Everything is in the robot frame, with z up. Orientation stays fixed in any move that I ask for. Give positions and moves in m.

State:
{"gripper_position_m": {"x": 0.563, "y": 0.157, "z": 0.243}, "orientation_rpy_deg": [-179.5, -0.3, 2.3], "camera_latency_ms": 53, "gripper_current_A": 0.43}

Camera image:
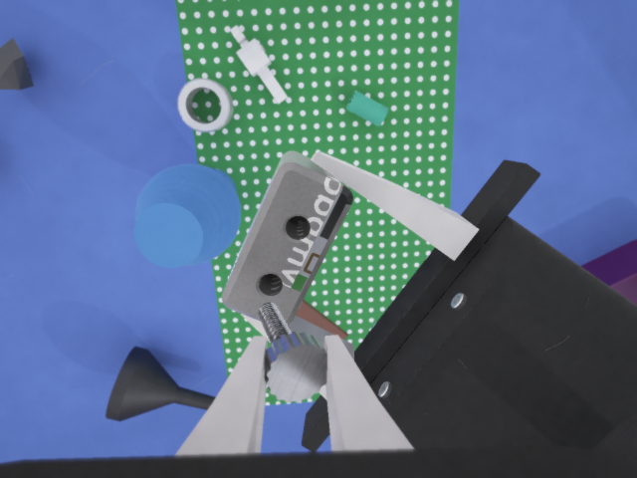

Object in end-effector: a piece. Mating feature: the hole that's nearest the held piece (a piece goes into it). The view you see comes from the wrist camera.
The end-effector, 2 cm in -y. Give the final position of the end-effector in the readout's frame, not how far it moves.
{"x": 0.563, "y": 0.137, "z": 0.243}
